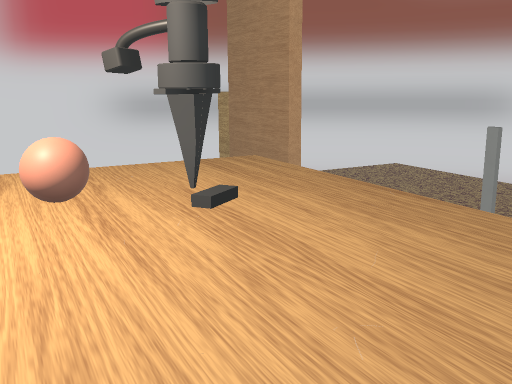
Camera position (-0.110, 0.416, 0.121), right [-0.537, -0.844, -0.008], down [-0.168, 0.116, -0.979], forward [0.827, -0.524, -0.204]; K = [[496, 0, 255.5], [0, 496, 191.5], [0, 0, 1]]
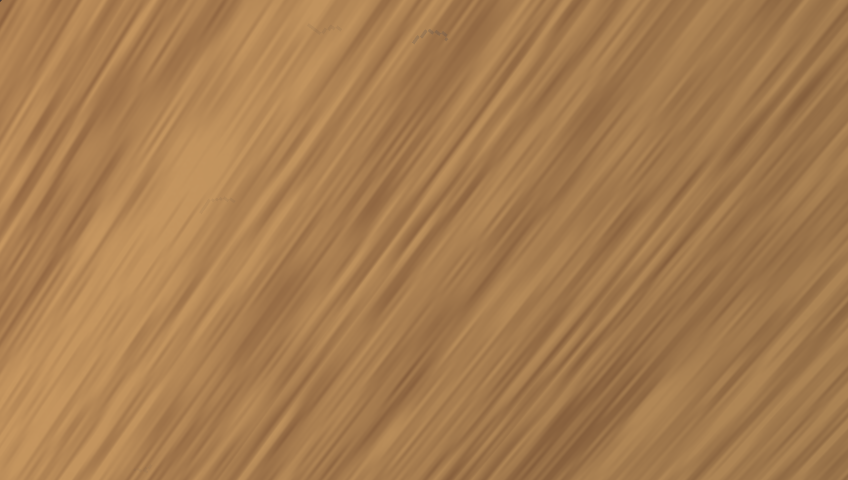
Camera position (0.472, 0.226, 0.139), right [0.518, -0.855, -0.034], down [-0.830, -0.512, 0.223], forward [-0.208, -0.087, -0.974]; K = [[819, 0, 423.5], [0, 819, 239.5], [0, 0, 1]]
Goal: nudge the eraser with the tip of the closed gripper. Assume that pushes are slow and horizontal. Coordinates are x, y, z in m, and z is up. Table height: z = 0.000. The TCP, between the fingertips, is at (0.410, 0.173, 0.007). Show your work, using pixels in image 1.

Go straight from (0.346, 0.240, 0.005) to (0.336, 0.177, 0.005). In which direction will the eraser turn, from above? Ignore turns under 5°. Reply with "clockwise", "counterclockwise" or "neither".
Center of mass: (215, 195)
Path: (159, 207) to (220, 201)
Looking along the push, its line passes 0.023 m right of the center of mass.
Pushing on the right turns it counterclockwise.
Answer: counterclockwise
